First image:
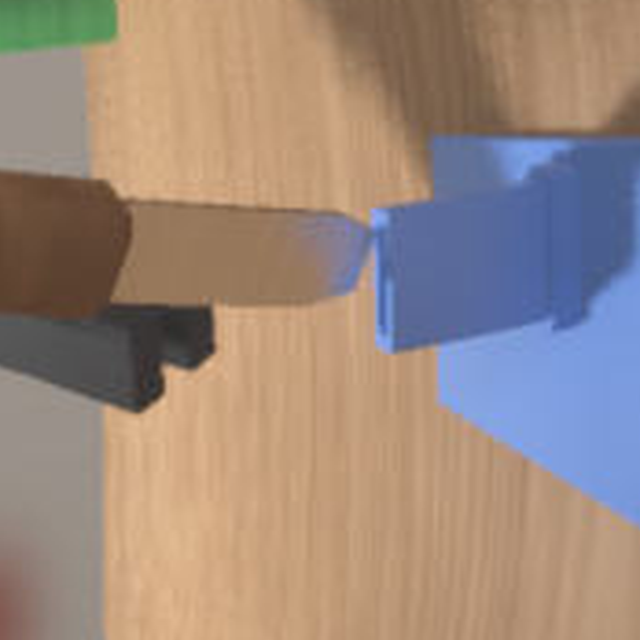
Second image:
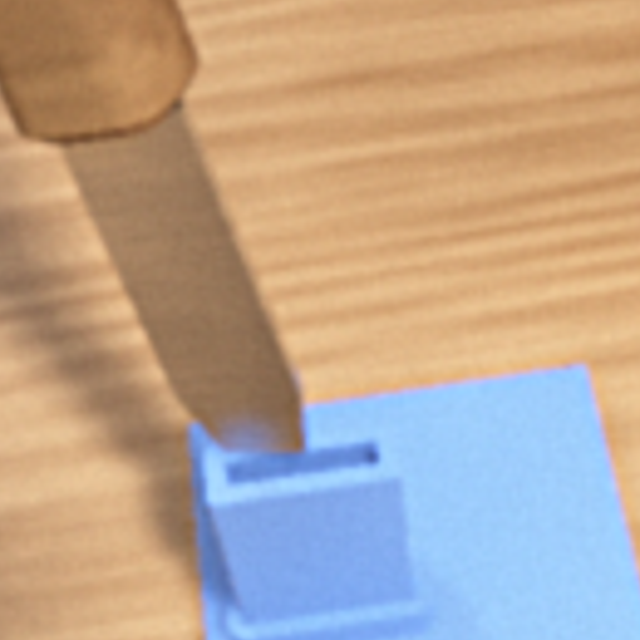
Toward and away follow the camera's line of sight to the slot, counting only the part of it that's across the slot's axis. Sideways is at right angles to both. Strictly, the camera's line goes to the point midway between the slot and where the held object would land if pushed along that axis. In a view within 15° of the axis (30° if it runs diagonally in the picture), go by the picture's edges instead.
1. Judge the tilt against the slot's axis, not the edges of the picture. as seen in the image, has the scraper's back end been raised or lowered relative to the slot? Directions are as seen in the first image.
it's been raised.

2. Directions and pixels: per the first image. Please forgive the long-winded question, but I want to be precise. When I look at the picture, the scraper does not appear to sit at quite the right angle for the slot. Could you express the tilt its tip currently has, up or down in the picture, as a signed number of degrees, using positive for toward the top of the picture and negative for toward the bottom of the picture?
-8°

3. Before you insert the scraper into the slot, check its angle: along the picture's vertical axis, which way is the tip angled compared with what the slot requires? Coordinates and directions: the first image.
Down

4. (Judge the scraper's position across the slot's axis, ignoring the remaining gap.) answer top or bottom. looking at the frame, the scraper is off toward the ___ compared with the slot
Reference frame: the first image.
top

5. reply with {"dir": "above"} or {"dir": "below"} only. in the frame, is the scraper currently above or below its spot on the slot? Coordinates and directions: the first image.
{"dir": "above"}

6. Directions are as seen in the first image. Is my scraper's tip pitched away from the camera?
Yes.

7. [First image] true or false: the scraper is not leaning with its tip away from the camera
false

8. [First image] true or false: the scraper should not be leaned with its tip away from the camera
true

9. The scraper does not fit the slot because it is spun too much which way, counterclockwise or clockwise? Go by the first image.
clockwise

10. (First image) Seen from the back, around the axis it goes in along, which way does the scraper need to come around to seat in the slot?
Counterclockwise

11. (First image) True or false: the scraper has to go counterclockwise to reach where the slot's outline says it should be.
True.
